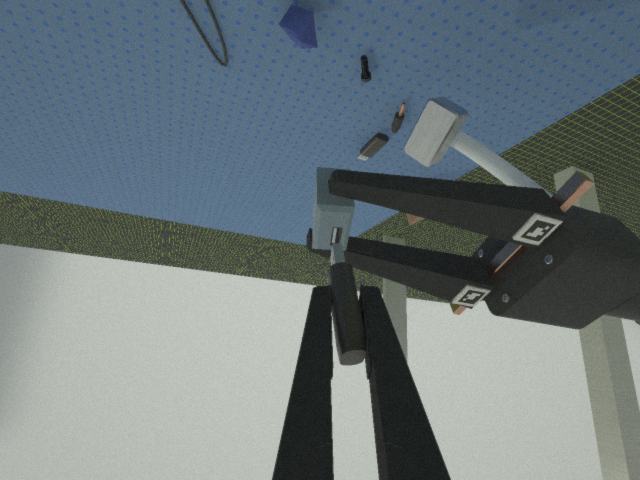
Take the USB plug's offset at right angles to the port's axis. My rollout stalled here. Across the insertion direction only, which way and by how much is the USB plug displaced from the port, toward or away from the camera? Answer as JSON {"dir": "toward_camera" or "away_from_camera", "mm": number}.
{"dir": "toward_camera", "mm": 1}
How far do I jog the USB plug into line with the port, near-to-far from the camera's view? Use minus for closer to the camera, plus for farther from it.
+1 mm
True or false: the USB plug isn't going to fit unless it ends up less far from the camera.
False
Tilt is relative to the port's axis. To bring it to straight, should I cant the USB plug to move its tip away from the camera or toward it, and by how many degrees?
Tip away from the camera, 9.2°
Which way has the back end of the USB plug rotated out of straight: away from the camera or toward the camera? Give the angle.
Away from the camera, 9.2°
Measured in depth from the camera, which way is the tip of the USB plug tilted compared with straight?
Toward the camera
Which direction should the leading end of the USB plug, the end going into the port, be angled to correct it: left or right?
right
